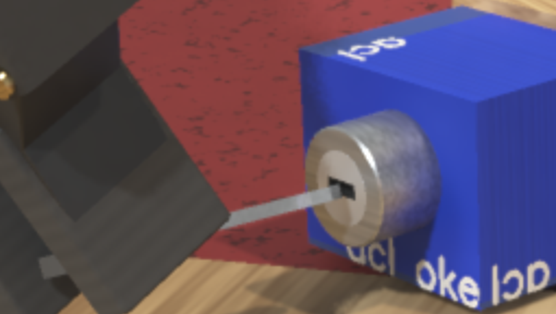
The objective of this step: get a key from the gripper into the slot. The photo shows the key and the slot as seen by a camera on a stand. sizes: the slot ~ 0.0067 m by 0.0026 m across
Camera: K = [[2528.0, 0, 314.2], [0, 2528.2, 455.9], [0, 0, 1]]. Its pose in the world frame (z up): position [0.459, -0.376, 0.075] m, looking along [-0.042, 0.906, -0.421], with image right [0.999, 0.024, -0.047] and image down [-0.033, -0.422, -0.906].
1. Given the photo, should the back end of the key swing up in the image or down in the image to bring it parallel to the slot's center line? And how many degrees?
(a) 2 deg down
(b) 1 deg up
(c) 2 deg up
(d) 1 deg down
a

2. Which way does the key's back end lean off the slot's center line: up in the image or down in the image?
up

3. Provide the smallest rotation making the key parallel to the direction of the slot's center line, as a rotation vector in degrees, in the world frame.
[0, 0, 6]

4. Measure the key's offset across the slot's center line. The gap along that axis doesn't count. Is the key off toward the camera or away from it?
toward

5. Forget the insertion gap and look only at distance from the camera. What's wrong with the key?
Too close to the camera.

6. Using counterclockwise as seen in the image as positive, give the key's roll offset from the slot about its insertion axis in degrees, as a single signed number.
22

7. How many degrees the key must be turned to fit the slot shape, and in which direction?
22° clockwise

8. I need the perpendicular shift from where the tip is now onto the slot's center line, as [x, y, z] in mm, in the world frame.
[-0.8, 0.9, -0.1]

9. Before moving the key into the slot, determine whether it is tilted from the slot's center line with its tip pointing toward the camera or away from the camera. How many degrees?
toward, 6 deg

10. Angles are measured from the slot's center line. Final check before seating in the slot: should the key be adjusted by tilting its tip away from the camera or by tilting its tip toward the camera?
It should be adjusted by tilting its tip 6° away from the camera.

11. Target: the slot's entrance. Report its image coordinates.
(341, 188)

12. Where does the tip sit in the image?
(337, 191)

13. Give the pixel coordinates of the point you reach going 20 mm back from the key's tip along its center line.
(228, 220)

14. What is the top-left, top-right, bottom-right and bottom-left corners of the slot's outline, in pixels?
(328, 175), (354, 185), (355, 200), (328, 191)

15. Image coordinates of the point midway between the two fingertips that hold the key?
(120, 279)

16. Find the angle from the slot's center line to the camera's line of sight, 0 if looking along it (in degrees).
54 deg

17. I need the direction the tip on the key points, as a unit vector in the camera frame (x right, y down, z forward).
[0.84, -0.27, 0.46]

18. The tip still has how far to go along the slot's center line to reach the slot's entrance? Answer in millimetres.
2 mm

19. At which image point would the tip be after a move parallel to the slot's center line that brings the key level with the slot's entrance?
(346, 189)

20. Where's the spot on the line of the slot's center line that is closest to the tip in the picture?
(332, 190)
